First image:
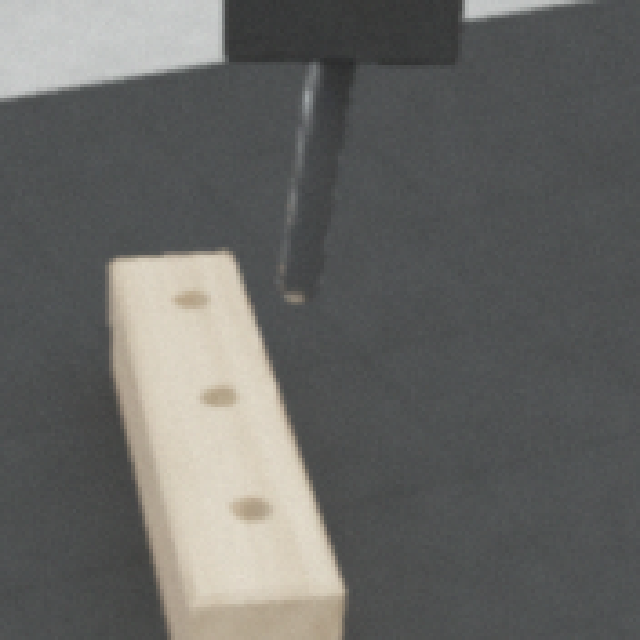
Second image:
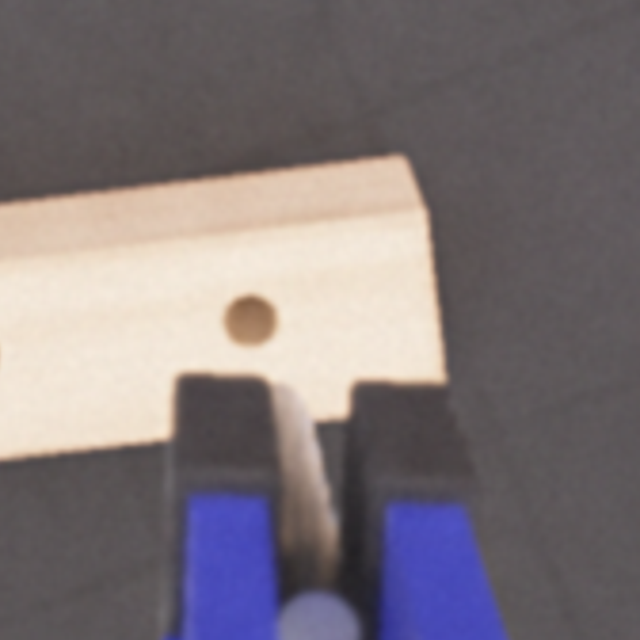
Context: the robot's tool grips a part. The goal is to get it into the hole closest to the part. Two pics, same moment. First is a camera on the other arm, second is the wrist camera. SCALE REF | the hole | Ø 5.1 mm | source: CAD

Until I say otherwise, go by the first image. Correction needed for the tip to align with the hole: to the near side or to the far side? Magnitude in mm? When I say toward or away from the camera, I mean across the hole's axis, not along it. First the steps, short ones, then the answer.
The first image: tip at (297, 299), hole at (252, 508)
The second image: tip at (275, 403), hole at (250, 322)
Let g be the gap along the axis, d the offset away from the first image's camera, and s the offset to the right in the first image
s ≈ 4.1 mm
In the first image it looks 22.7 mm out along the axis: 0.81 g + 0.59 d - 0.01 s = 22.7
In the second image it looks 1.2 mm across the axis (right is positive): -0.98 d + 0.18 s = 1.2
Solving: g = 28.4 mm, d = -0.5 mm
So: 0.5 mm to the far side

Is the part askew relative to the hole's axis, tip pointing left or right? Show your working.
Tip at (297, 299)
20 mm back along its center line: (324, 123)
If it were straight, that would be at (305, 122)
The difference has a component of 18.4 px right
At about 9.92 px/mm, that's 18.4 / 9.92 = 1.9 mm
Its rear end leans asin(1.9 / 20) = 5° that way, so its tip points left
So: left

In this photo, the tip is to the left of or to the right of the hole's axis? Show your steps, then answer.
Tip at (297, 299), hole at (252, 508)
Gap along the axis ≈ 28.4 mm
Pushed straight in, it lands at (286, 512)
Its miss has a component of 34.2 px right
Scale that way ≈ 8.41 px/mm
Offset = 34.2 / 8.41 = 4.1 mm
So: right

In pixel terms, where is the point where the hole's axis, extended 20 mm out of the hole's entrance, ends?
(257, 362)

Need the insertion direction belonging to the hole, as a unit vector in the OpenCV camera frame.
[-0.01, 0.74, 0.68]

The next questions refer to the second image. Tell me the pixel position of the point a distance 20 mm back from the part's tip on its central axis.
(291, 492)

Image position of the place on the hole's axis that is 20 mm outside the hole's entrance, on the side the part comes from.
(259, 411)

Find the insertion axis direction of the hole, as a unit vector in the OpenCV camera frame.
[0.01, -0.12, 0.99]

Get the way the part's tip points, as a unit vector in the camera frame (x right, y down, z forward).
[0.00, -0.03, 1.00]

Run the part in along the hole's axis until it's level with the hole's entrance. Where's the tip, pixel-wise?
(260, 278)
